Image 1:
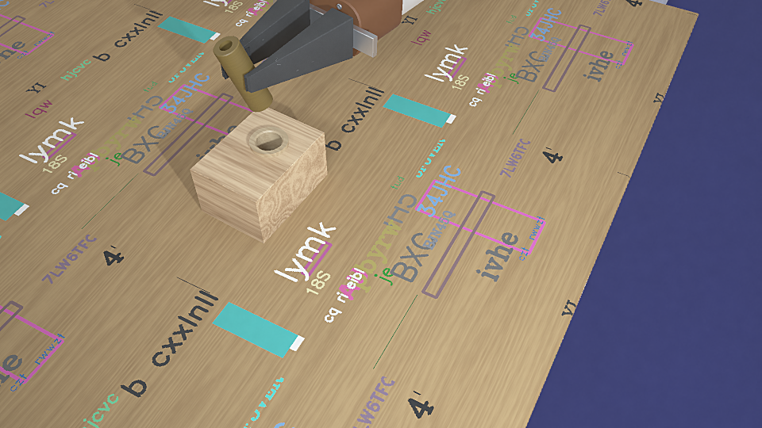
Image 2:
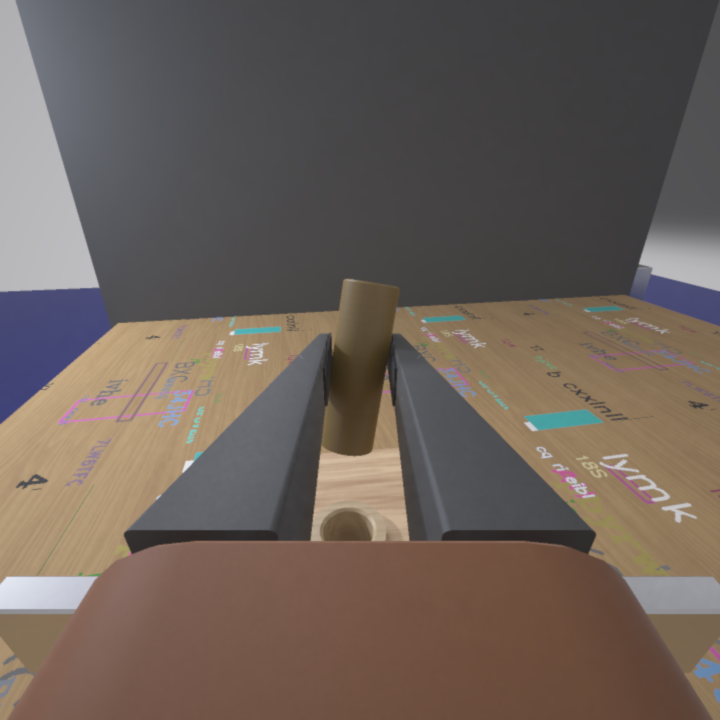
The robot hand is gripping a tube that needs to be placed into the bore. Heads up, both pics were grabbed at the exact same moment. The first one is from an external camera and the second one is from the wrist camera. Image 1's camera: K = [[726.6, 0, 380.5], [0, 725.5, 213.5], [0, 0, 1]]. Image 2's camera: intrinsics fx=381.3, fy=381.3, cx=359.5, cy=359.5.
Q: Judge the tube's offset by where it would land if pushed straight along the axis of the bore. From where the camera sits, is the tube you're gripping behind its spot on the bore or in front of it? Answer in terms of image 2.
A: Behind
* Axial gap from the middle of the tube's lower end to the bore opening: 46.4 mm
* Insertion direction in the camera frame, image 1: [0.00, 0.64, 0.77]
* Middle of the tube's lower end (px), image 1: (260, 102)
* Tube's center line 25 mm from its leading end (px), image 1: (248, 82)
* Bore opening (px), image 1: (268, 140)
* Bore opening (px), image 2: (348, 529)
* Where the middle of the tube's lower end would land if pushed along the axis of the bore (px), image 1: (267, 141)
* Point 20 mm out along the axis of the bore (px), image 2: (347, 496)
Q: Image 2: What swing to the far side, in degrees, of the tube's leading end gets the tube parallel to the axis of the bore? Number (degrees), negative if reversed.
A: 15
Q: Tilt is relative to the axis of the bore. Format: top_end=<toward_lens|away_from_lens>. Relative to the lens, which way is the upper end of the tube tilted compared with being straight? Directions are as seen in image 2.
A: top_end=away_from_lens
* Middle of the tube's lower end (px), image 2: (346, 444)
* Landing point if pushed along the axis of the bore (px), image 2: (348, 525)
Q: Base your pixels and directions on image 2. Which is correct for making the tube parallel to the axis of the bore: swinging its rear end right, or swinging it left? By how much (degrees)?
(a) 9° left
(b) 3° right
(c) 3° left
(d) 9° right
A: a
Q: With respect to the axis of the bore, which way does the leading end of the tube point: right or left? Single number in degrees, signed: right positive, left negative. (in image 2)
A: -9
